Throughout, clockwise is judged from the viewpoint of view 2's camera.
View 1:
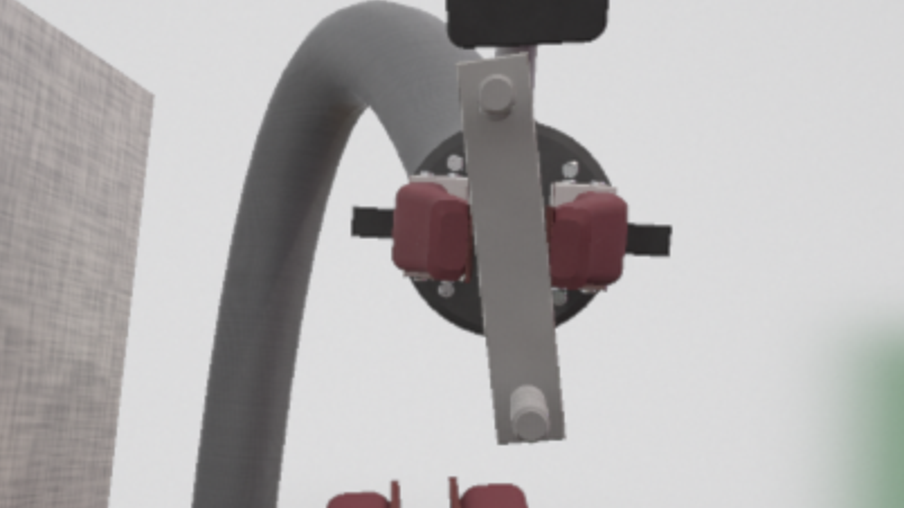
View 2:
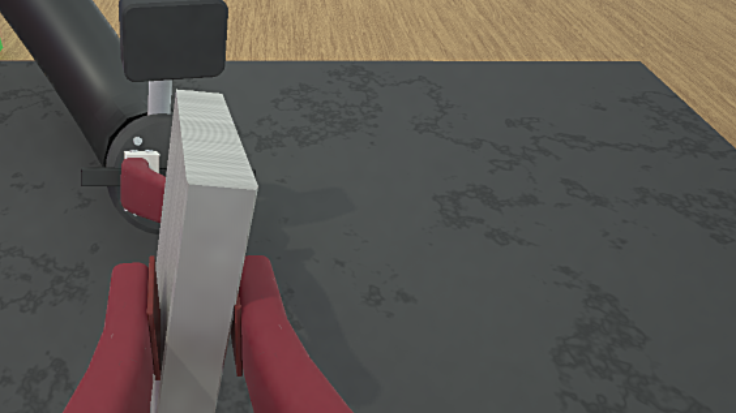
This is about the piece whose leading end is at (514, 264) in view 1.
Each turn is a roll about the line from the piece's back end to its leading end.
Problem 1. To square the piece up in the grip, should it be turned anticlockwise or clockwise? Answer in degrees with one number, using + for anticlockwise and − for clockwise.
+10
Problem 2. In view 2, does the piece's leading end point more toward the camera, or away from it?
away
